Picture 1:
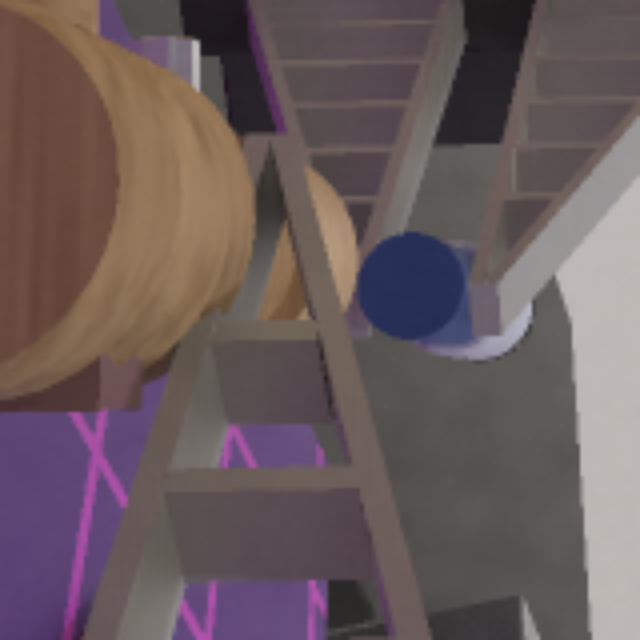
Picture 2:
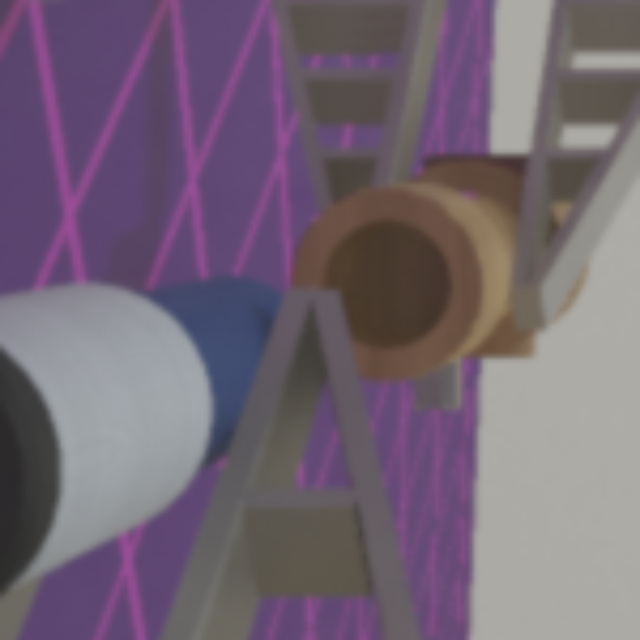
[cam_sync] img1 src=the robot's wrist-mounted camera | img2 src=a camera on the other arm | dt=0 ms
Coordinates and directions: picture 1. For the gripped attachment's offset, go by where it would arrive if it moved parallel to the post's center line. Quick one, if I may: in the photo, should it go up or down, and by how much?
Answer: Up, 1.4 mm

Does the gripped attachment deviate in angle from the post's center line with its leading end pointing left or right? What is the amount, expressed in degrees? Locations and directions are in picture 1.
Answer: 0 deg

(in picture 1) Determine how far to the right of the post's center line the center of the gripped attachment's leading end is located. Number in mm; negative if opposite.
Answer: -2.8

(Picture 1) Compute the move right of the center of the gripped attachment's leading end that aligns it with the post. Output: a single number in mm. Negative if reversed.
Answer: 2.8
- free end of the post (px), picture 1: (410, 285)
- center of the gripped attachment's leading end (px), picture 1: (245, 262)
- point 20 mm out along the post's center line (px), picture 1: (379, 276)
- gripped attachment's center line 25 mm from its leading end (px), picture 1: (166, 244)
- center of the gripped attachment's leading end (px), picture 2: (387, 284)
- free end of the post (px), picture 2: (228, 360)
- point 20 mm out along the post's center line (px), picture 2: (296, 337)
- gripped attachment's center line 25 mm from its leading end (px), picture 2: (433, 270)
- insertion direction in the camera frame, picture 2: [0.00, 0.01, -1.00]
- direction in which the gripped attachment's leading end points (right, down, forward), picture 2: [0.00, 0.02, -1.00]
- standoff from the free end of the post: 68.2 mm
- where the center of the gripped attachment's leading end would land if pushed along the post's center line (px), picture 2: (189, 342)
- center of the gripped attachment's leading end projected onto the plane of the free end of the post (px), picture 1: (386, 297)

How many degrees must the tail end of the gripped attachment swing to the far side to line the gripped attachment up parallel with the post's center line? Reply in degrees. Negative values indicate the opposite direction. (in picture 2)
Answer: 0
